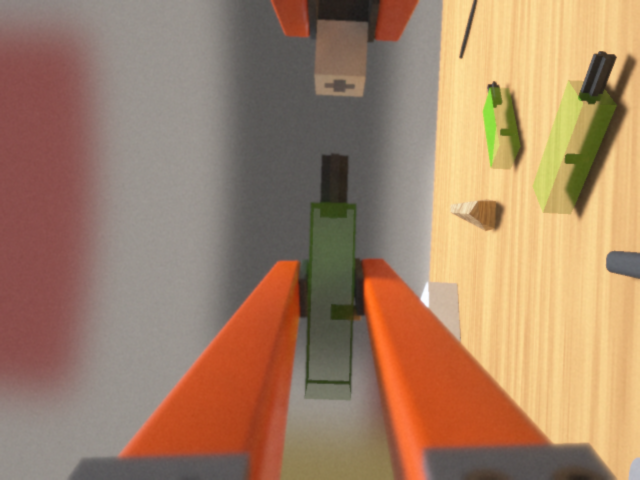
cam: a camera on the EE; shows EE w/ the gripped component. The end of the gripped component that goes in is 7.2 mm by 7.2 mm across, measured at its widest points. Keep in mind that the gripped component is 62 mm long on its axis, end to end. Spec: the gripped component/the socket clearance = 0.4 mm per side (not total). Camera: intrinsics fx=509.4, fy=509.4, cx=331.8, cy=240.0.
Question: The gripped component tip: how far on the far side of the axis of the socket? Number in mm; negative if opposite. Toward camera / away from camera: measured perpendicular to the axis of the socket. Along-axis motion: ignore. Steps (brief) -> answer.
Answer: Tip at (335, 155), socket at (339, 86)
Gap along the axis ≈ 18.1 mm
Pushed straight in, it lands at (338, 90)
Its miss has a component of 4.7 px to the far side
Scale that way ≈ 1.51 px/mm
Offset = 4.7 / 1.51 = 3.1 mm
Final answer: +3.1

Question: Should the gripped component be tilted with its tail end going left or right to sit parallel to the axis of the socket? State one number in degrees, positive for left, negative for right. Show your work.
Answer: Tip at (335, 155)
50 mm back along its center line: (329, 343)
If it were straight, that would be at (325, 345)
The difference has a component of 4.0 px right
At about 3.83 px/mm, that's 4.0 / 3.83 = 1.0 mm
Its tail end leans asin(1.0 / 50) = 1° that way, so its tip points left
Final answer: +1

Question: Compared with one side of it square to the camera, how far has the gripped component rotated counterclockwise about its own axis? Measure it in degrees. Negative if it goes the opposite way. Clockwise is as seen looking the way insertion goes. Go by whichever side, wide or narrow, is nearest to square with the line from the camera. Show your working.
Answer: Across its tip, its midline runs from (321, 155) to (348, 156)
Square to the camera, that would run from (321, 155) to (348, 156)
So it's rolled about 0°
Final answer: 0

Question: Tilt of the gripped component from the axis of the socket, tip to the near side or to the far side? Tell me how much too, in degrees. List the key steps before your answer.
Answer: If it were straight, the gripped component would be seen about 74° from end-on
It's seen about 79° from end-on
Its tail end leans 79 - 74 = 5° to the far side, so its tip points to the near side
Final answer: near side, 5°

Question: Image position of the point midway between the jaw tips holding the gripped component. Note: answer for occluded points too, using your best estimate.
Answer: (331, 275)

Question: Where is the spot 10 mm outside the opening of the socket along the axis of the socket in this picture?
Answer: (337, 122)
